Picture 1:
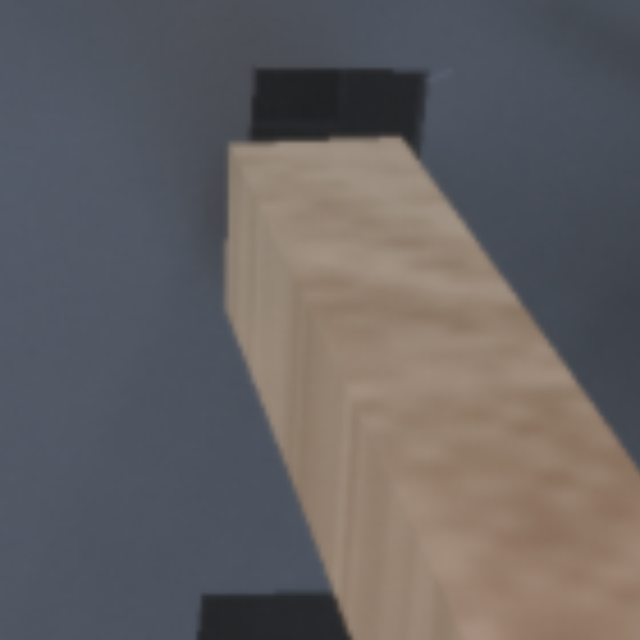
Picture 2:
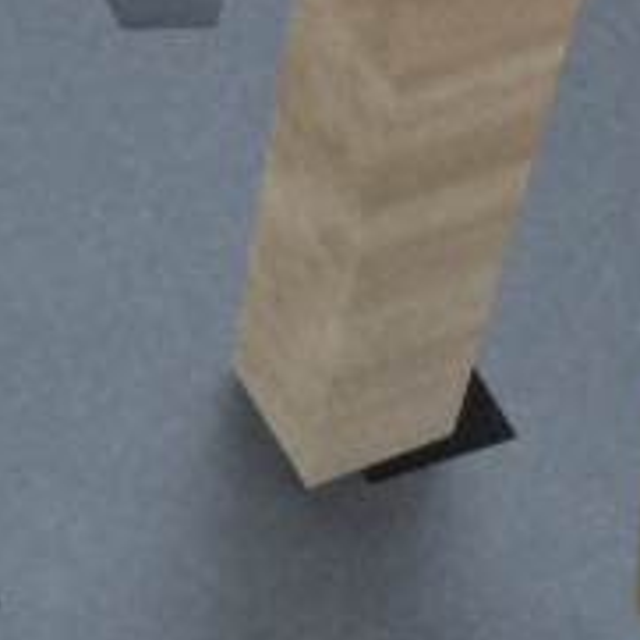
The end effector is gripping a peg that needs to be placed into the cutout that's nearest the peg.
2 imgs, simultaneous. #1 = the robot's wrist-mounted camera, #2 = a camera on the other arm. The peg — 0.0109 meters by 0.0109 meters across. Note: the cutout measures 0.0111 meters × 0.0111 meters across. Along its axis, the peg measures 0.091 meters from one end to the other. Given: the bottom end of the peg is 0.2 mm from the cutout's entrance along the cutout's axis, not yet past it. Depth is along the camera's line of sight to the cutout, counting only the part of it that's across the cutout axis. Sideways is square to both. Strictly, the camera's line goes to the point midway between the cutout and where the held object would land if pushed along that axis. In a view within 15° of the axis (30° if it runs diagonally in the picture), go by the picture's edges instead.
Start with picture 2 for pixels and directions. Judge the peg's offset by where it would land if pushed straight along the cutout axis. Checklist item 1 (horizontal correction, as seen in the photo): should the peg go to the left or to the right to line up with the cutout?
Right
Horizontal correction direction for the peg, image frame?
right
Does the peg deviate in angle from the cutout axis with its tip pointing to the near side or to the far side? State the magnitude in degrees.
0°
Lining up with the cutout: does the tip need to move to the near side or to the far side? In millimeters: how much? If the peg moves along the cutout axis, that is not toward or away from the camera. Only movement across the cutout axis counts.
1.8 mm to the far side
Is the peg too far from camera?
No
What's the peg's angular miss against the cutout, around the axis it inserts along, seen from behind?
3 degrees counterclockwise
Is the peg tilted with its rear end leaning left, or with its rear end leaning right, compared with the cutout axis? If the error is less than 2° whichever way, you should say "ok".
ok
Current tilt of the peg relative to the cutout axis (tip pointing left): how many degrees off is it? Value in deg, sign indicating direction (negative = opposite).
0
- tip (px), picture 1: (312, 222)
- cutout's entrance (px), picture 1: (335, 154)
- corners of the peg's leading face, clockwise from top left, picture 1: (228, 143), (399, 135), (392, 298), (225, 306)
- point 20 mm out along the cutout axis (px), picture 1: (408, 274)
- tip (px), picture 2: (339, 400)
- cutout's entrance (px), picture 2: (406, 396)
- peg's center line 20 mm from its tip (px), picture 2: (385, 203)
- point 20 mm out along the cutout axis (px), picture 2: (457, 200)
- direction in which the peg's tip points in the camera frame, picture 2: [-0.04, 0.62, 0.78]
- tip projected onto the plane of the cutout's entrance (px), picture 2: (339, 402)
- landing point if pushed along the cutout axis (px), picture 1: (311, 221)
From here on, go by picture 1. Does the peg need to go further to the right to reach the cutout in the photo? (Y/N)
Y
